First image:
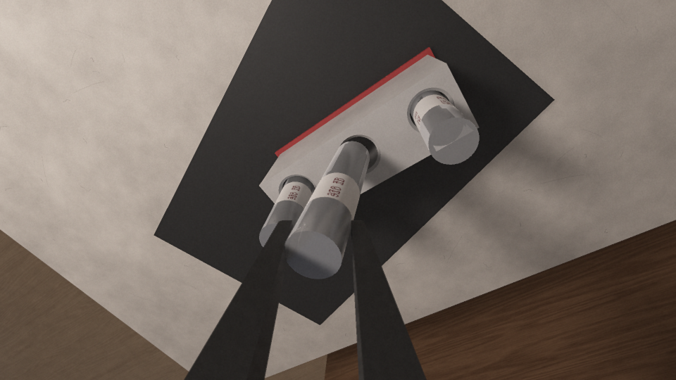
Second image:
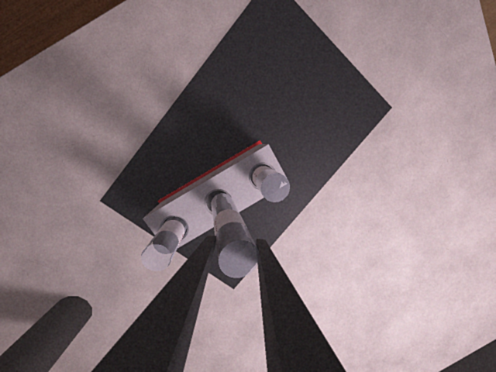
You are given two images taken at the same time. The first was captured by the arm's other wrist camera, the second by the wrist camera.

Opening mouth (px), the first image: [359, 155]
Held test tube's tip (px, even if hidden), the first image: [352, 156]
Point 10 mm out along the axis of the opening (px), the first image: [358, 160]
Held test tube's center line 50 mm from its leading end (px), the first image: [339, 189]
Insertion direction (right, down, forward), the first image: [0.08, -0.46, 0.88]
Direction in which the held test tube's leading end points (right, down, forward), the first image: [0.19, -0.45, 0.87]
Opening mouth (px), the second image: [218, 202]
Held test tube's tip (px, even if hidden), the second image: [222, 203]
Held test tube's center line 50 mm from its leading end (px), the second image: [227, 221]
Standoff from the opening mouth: 4 mm
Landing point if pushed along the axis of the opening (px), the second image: [222, 202]
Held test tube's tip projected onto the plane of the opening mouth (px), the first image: [353, 155]
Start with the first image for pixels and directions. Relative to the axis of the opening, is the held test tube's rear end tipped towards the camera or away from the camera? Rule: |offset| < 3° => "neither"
neither
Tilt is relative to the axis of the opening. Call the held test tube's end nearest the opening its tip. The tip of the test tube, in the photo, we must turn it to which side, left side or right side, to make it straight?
left
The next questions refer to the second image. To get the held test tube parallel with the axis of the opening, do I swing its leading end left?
No
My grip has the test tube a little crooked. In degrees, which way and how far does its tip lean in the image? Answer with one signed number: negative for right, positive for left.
6°
